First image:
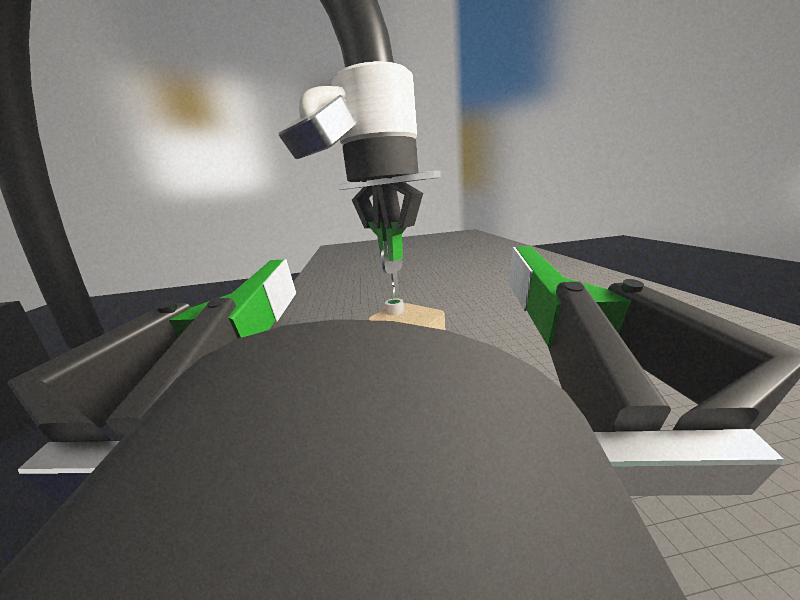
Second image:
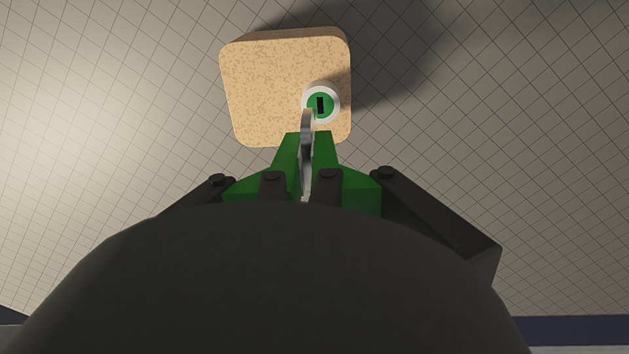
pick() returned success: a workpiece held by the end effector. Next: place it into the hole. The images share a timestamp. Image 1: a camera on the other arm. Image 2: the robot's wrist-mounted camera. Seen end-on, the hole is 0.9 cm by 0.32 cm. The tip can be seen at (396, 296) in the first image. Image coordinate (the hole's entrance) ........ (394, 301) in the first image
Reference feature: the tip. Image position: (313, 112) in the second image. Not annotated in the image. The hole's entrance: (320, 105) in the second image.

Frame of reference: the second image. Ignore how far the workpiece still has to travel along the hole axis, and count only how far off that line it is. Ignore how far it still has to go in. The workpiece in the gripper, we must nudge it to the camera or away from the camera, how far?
To the camera, 1.6 mm.
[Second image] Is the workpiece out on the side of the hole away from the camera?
Yes
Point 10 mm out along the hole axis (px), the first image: (393, 293)
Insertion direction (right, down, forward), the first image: [0.08, 0.94, 0.32]
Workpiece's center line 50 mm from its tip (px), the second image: (308, 160)
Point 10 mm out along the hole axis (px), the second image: (319, 112)
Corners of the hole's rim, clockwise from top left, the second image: (316, 97), (322, 96), (324, 113), (317, 114)
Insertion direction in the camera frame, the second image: [0.04, -0.51, 0.86]
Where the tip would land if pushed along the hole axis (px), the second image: (314, 107)
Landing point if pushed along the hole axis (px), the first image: (396, 301)
